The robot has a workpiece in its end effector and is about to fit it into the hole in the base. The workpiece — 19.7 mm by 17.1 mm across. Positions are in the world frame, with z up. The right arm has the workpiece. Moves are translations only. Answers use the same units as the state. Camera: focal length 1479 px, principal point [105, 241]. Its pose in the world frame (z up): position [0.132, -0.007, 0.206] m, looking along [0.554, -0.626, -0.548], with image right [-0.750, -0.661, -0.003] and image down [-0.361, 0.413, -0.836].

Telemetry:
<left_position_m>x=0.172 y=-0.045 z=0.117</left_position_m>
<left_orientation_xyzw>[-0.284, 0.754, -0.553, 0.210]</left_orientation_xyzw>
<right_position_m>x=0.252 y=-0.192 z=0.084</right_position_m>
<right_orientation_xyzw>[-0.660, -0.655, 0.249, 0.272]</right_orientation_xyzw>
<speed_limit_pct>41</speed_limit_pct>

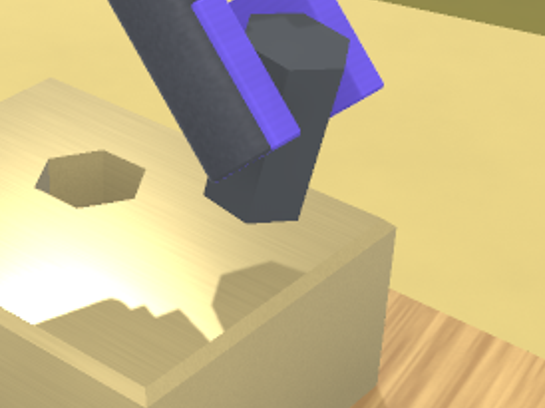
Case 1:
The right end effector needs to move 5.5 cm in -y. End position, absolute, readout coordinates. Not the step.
x=0.252 y=-0.247 z=0.084
